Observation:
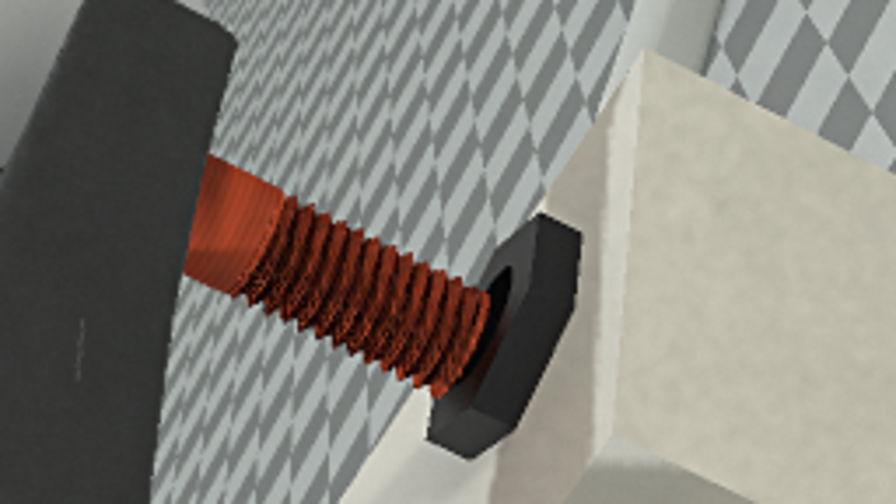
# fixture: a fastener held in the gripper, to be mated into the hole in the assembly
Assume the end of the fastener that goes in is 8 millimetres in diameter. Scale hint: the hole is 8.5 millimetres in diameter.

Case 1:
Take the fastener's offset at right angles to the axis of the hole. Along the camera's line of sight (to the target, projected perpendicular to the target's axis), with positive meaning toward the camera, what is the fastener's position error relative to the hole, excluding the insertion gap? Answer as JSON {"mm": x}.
{"mm": -1.9}
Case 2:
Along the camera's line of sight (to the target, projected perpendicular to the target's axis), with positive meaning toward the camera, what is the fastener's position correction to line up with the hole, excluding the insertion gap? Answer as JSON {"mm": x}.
{"mm": 1.9}
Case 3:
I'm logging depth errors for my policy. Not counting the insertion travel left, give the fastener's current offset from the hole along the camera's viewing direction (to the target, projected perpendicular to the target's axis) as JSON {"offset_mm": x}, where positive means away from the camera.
{"offset_mm": 1.9}
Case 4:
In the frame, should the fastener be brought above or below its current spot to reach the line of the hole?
Above
